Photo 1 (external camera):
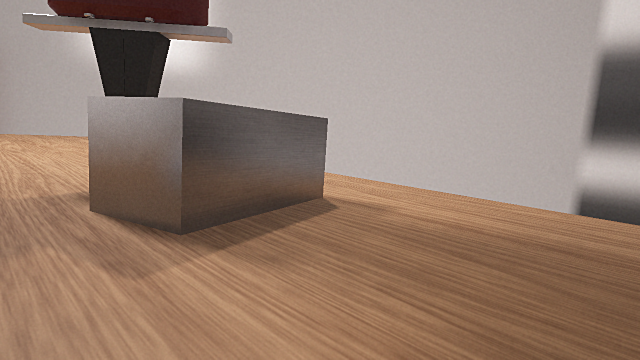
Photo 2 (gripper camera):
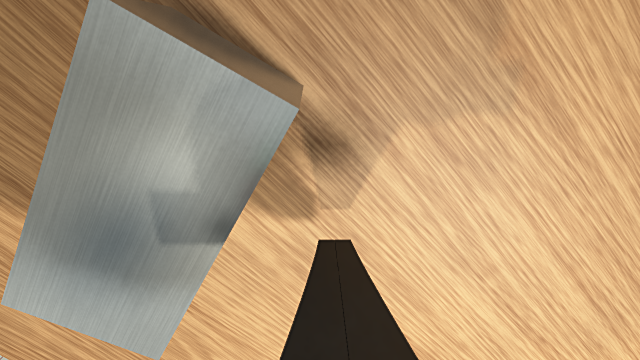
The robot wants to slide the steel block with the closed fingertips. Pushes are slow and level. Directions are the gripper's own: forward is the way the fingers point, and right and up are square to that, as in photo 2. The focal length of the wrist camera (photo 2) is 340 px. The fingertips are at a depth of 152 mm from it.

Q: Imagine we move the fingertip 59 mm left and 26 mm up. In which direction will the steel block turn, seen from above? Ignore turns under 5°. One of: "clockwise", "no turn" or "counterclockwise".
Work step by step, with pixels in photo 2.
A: The push goes from [334, 251] to [193, 197].
In photo 2, it goes mostly left.
The center of mass is at [164, 185].
The push's line passes through the center of mass.
Pushing left, through the center of mass, slides it with almost no turn.
Answer: no turn

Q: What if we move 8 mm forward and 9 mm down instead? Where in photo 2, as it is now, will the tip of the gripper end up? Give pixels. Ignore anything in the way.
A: [332, 257]

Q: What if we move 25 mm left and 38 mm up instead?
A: [273, 170]
